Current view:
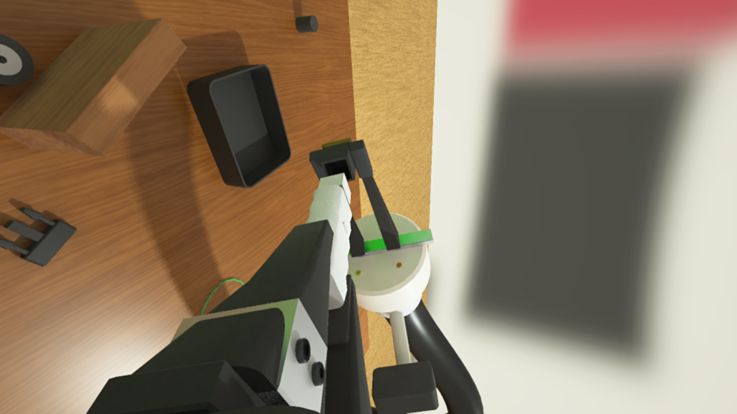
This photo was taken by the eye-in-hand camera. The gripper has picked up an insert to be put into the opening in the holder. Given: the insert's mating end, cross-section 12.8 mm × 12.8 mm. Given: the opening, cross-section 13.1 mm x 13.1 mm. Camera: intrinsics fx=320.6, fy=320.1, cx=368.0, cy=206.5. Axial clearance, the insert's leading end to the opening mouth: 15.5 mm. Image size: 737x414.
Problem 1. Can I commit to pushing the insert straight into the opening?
Yes. It's lined up and straight, so slide it straight in.
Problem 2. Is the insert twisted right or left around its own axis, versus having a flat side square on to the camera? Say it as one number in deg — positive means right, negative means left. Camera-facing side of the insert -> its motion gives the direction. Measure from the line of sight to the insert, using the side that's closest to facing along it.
-25
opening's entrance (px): (338, 171)
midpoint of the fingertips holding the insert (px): (327, 257)
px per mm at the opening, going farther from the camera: 1.5
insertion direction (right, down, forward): [0.00, -0.57, 0.82]
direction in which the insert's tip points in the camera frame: [0.00, -0.57, 0.82]
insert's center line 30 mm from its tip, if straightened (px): (330, 218)
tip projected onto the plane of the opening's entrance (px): (338, 171)
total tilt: 0 deg
